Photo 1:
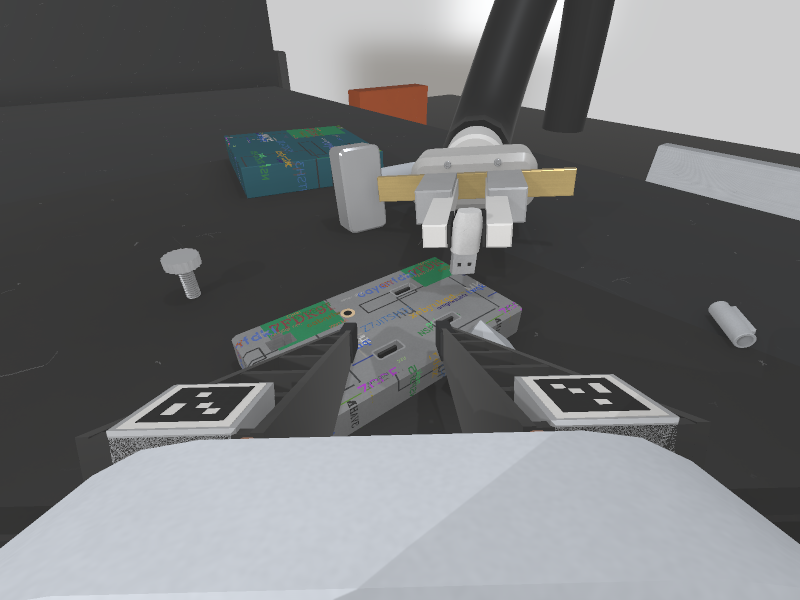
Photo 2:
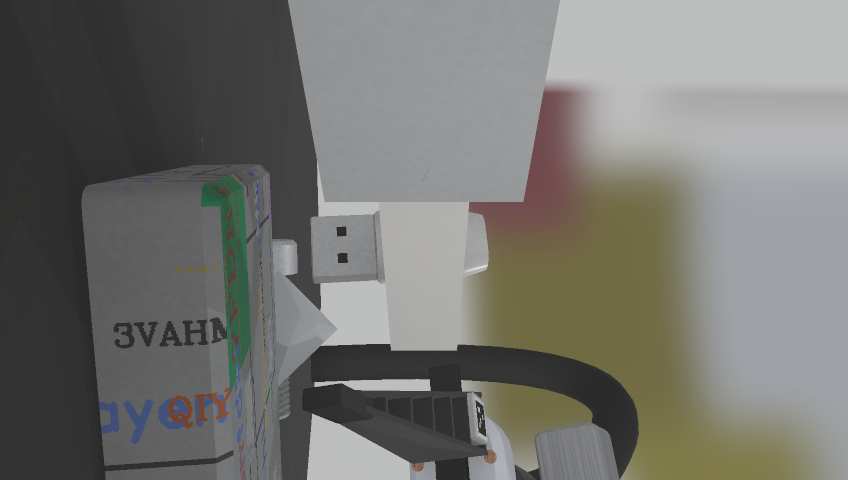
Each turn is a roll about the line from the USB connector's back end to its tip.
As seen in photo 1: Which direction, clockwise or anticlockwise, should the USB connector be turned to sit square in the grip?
clockwise
